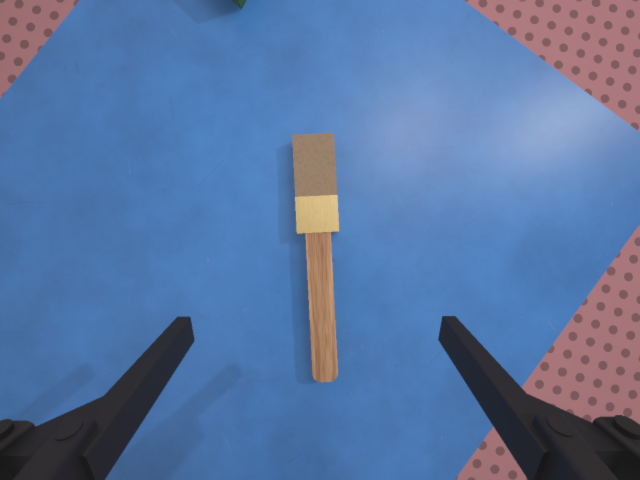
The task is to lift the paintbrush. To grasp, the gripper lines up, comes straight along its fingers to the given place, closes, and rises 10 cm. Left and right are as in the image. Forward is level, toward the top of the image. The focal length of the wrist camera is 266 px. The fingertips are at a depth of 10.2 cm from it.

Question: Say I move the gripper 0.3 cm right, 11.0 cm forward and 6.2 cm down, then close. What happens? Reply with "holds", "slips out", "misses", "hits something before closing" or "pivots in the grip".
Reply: misses

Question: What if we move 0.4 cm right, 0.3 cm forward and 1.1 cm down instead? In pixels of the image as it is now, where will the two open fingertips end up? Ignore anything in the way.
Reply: (215, 312) and (437, 312)

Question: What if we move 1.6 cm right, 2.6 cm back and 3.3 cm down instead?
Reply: (254, 360) and (441, 359)

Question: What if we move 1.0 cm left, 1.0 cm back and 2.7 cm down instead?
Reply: (197, 332) and (394, 332)

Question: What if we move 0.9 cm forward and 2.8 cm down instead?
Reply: (219, 293) and (413, 292)
